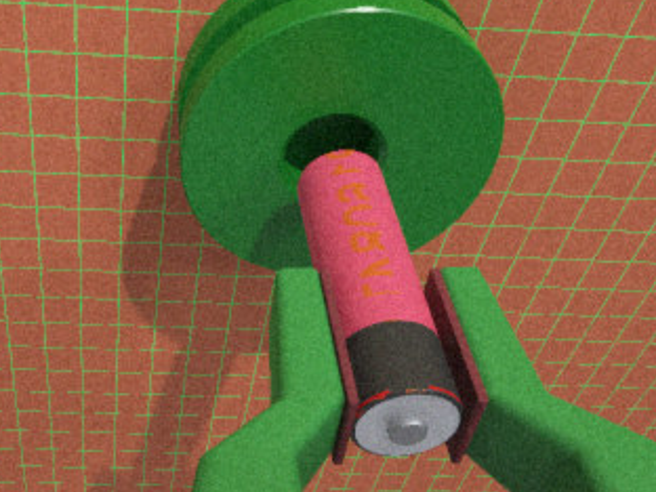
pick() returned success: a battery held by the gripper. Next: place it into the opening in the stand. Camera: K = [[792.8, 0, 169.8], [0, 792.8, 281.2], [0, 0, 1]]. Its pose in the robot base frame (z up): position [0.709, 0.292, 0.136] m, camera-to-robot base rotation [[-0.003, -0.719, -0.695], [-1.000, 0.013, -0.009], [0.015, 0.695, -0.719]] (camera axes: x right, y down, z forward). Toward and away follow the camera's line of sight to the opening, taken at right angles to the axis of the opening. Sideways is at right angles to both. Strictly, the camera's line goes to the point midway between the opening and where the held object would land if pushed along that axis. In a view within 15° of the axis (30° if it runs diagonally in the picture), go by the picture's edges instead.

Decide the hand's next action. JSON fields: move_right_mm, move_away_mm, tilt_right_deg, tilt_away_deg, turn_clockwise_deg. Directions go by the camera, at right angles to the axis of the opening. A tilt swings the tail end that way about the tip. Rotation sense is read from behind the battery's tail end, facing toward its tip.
{"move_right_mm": 0.0, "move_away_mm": 0.0, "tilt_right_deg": 0, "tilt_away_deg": 0, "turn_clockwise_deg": 0}
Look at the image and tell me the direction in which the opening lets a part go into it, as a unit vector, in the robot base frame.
[0.00, 0.00, -1.00]
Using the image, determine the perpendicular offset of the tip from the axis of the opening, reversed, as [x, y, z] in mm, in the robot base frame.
[0.0, 0.0, 0.0]
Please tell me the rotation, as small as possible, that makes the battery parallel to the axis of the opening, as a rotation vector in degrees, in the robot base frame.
[0, 0, 0]
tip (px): (339, 183)
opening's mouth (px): (332, 160)
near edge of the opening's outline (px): (321, 122)
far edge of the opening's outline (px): (342, 195)
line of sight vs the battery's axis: 39°
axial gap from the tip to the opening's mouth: 7 mm
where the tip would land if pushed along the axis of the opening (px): (332, 160)
